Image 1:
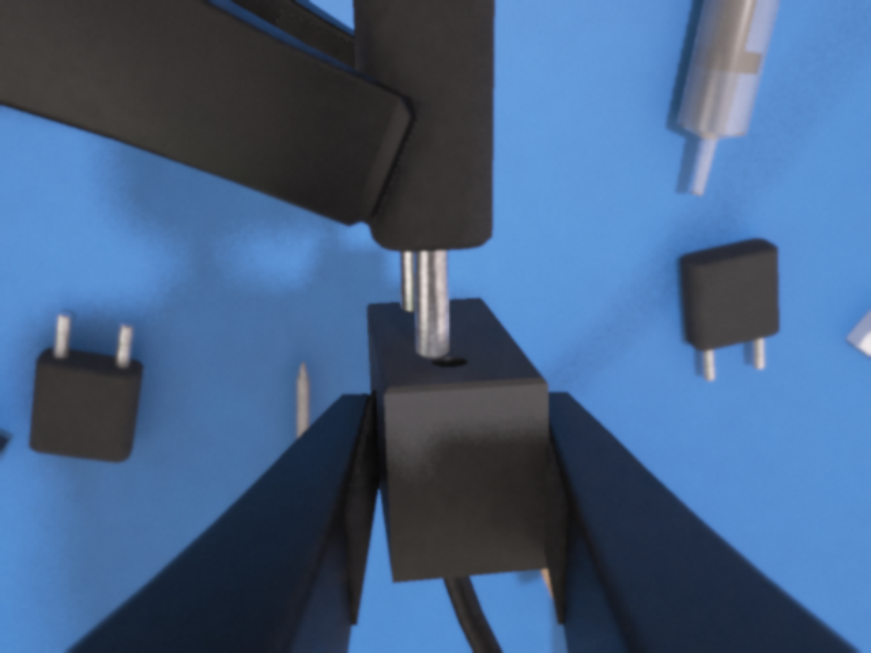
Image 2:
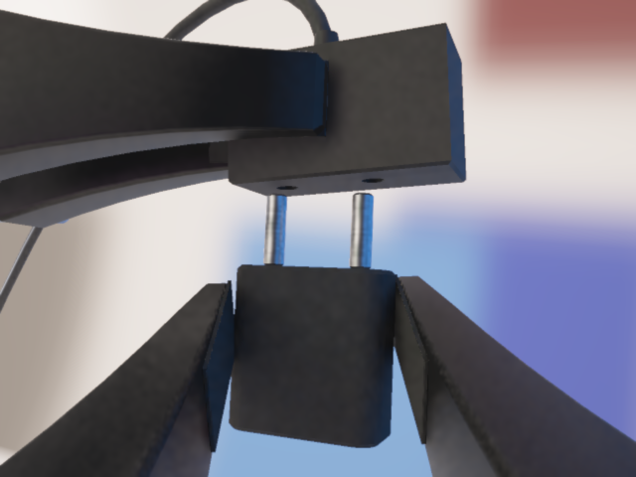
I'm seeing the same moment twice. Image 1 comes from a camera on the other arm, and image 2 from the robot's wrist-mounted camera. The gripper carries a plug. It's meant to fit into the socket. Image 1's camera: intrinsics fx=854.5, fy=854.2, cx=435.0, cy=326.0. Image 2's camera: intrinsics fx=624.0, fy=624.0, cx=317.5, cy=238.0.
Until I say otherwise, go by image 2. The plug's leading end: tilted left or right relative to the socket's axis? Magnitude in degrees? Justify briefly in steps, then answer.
Leading end at (319, 194)
30 mm back along its center line: (312, 341)
If it were straight, that would be at (321, 341)
The difference has a component of 9.3 px left
At about 4.97 px/mm, that's 9.3 / 4.97 = 1.9 mm
Its back end leans asin(1.9 / 30) = 4° that way, so its leading end points right
=> 4° right
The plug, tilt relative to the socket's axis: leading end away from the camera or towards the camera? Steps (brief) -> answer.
If it were straight, the plug would be seen about 80° from end-on
It's seen about 82° from end-on
Its back end leans 82 - 80 = 2° away from the camera, so its leading end points towards the camera
=> Towards
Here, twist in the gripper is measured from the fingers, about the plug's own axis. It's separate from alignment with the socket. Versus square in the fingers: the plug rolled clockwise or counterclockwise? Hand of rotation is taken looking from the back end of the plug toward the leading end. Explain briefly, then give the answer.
Across its leading end, its midline runs from (268, 194) to (373, 193)
Square in the fingers, that would run from (262, 191) to (375, 196)
So it's rolled about 22° counterclockwise
=> Counterclockwise
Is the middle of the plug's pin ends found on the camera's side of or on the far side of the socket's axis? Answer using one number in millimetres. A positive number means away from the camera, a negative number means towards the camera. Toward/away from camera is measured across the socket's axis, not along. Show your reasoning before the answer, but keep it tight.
Image 2: leading end at (319, 194), socket at (329, 184)
Image 1: leading end at (423, 330), socket at (440, 342)
Let g be the gap along the axis, d the offset away from image 2's camera, and s the offset to the right in image 2
s ≈ -2.2 mm
In image 2 it looks 1.9 mm out along the axis: 0.98 g + 0.18 d = 1.9
In image 1 it looks -2.4 mm across the axis (right is positive): 0.97 d + 0.22 s = -2.4
Solving: g = 2.3 mm, d = -2.0 mm
=> -2.0
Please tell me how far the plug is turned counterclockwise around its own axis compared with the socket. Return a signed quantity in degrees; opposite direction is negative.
1
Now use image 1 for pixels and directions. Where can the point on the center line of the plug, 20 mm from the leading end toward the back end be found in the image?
(420, 188)
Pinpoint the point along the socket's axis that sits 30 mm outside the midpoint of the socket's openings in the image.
(435, 127)
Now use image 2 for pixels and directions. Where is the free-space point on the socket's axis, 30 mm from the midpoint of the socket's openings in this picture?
(332, 329)
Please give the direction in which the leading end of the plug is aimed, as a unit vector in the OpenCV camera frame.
[0.04, -1.00, 0.07]
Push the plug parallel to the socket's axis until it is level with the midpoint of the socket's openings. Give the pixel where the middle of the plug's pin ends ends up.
(318, 182)
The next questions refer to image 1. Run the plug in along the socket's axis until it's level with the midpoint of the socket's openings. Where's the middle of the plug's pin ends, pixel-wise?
(423, 346)
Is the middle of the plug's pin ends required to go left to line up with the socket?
No
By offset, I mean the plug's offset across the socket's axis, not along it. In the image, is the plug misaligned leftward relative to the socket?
Yes
